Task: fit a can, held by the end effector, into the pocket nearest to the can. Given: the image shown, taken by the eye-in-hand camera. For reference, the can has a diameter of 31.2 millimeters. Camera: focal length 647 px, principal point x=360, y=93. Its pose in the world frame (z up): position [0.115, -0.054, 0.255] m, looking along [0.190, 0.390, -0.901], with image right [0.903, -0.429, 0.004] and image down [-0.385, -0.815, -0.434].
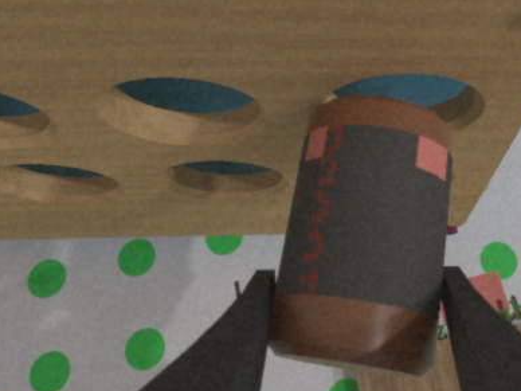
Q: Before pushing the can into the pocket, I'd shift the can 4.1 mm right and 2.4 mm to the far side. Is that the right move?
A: Not yet. Tilt the can's back end 9° right, pivoting on its leading end. Then make that move, and slide it straight in.

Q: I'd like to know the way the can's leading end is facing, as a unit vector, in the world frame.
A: [0.55, 0.83, 0.01]

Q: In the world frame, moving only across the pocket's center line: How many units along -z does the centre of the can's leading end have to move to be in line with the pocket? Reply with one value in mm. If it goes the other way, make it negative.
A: 2.1

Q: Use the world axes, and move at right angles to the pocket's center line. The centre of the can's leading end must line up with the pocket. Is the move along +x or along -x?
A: +x

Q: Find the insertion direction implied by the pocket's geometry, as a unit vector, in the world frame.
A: [0.41, 0.91, 0.00]
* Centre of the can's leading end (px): x=382, y=122
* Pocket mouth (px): x=400, y=112
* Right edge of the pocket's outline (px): x=475, y=108
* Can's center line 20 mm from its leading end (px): x=369, y=214
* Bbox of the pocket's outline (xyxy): [327, 78, 475, 139]
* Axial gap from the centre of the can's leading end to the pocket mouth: 3.4 mm
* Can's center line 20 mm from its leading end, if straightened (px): x=385, y=215
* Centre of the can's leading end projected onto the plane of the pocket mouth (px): x=381, y=108
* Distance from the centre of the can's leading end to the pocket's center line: 4.8 mm
